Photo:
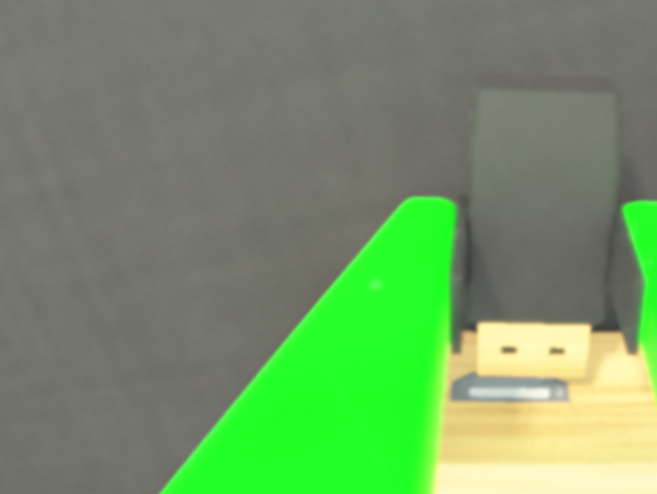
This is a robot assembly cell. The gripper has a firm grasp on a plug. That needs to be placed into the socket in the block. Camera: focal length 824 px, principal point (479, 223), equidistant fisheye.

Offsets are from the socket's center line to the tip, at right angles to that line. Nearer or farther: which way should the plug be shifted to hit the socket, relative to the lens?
Farther
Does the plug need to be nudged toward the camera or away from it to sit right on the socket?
Away from it
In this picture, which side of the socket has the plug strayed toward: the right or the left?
It has strayed toward the right.
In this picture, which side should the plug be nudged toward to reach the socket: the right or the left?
It should be nudged toward the left.
